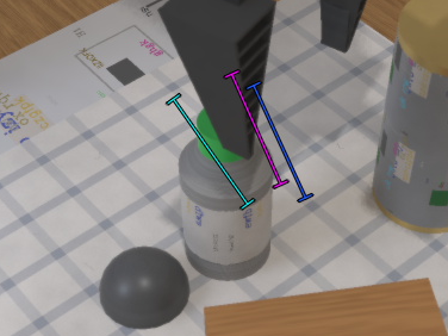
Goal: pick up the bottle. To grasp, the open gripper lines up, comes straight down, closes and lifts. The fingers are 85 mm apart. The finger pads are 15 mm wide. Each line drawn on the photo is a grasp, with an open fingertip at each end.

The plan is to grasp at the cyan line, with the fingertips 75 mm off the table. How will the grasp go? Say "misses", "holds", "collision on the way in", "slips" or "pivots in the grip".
holds
